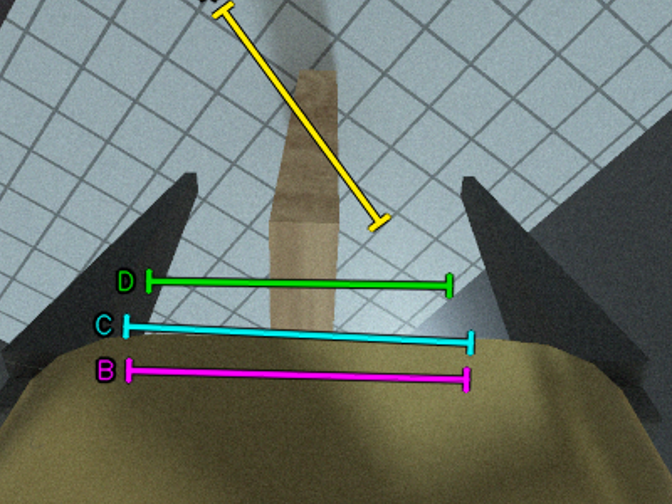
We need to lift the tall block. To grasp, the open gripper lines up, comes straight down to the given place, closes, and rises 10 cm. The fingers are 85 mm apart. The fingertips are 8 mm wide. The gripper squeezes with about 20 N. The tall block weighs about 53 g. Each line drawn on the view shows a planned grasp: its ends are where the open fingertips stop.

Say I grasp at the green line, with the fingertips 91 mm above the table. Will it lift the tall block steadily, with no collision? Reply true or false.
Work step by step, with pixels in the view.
Open fingertips: [148, 281] and [449, 285]
Way in: clear.
The fingers overlap it by 10 mm from their tips.
Width at the pads: 16 mm
Once gripped, the pads press on it head-on.
Weight: about 53 g
Center of mass: [311, 186], 4 mm horizontally from the middle of where it's gripped
The pads can hold that.
Answer: true
